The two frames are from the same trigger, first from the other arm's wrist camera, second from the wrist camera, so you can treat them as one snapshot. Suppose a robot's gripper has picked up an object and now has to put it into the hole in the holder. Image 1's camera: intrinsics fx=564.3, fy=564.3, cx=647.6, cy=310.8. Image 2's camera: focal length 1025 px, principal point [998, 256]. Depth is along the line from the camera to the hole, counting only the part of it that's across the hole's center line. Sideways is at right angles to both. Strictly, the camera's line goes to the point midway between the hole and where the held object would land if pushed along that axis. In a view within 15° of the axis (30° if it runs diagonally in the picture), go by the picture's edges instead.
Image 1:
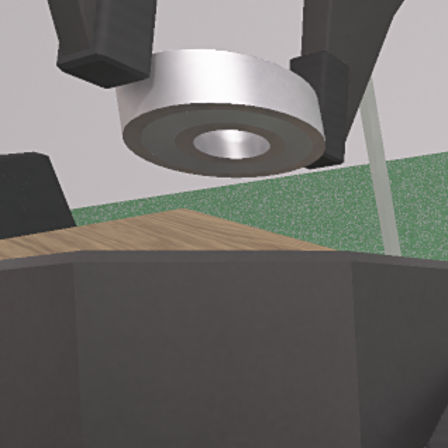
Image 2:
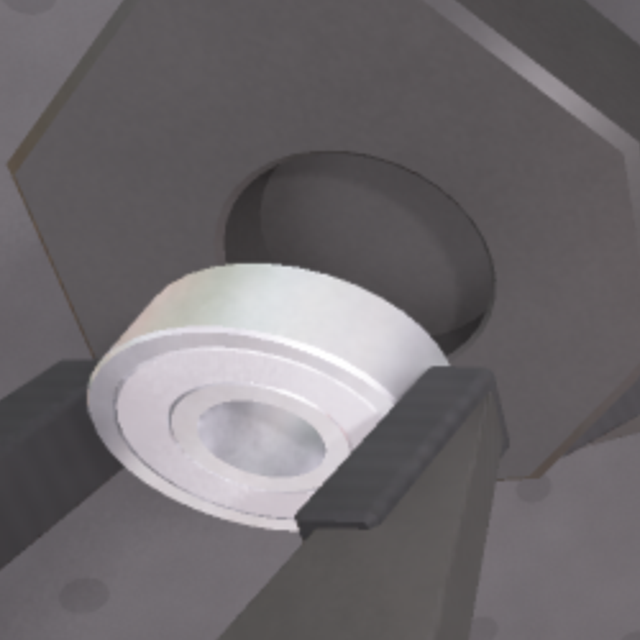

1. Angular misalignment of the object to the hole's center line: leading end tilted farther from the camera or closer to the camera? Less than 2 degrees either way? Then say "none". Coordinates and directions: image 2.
closer
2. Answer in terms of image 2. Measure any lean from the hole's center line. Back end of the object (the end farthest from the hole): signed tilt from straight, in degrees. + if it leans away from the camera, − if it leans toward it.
10°
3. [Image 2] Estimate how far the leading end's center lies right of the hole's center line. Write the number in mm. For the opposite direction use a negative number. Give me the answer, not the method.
+2.4
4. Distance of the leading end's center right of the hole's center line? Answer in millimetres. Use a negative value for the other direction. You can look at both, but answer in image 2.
+2.4
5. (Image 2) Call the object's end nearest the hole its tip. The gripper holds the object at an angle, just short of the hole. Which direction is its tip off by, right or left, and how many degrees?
Left, 7 degrees
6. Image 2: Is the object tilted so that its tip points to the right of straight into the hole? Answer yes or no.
no
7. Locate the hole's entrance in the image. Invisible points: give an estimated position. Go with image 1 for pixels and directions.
[261, 271]
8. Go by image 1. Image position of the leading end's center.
[233, 144]
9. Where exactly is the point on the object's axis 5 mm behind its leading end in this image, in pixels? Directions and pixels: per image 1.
[227, 113]
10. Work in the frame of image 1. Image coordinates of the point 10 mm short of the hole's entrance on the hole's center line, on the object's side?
[257, 205]
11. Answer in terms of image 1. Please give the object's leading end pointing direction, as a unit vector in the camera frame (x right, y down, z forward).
[0.23, 0.97, -0.10]
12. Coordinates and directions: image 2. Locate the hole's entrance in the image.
[359, 270]
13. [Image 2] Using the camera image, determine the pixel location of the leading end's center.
[305, 372]
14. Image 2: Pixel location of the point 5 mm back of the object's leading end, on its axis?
[278, 415]
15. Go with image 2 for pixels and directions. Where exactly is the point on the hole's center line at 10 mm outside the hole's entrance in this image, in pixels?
[313, 319]
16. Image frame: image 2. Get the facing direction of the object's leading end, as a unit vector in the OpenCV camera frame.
[-0.08, -0.62, 0.78]
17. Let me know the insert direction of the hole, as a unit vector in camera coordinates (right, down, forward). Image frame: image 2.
[-0.13, -0.44, 0.89]
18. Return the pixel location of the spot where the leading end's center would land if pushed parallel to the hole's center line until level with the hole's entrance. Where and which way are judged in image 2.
[390, 274]
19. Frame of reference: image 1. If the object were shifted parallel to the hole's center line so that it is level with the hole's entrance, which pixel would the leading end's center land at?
[239, 270]
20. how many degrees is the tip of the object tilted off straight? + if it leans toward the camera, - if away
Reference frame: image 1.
+11°
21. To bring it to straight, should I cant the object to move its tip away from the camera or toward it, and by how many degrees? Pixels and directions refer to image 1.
Tip away from the camera, 11°
